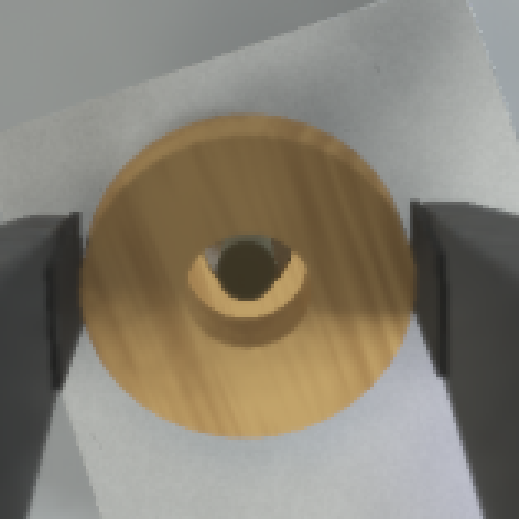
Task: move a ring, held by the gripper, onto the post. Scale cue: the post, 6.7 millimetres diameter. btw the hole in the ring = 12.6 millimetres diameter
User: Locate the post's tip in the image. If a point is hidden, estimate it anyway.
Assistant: (246, 271)

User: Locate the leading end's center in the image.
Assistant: (246, 263)

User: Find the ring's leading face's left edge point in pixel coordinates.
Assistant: (85, 266)

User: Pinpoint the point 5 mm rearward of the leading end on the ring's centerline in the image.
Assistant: (247, 286)

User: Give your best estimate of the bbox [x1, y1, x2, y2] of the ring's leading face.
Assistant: [85, 113, 405, 404]

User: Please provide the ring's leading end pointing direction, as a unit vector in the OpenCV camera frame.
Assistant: [-0.03, -0.28, 0.96]

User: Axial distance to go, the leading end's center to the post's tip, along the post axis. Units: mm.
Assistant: Can't tell exactly when looking along the axis: about 4 to 20 mm. A look from the side would settle it.

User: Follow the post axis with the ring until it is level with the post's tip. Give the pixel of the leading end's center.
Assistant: (246, 256)

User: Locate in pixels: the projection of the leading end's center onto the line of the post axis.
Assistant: (246, 279)

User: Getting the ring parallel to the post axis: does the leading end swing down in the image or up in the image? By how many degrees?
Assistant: Down, 21.4 deg

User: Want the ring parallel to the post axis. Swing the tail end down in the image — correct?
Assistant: No

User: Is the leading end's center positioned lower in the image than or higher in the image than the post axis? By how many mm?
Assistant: Higher, 1.6 mm

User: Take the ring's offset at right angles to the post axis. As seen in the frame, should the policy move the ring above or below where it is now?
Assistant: Below

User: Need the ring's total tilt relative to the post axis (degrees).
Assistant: 21.5 deg
